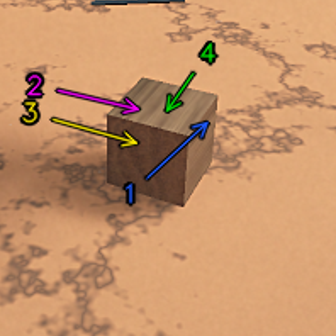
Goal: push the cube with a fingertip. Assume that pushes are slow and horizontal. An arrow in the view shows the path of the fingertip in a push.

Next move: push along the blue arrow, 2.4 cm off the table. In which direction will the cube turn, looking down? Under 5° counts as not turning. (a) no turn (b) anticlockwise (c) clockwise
b
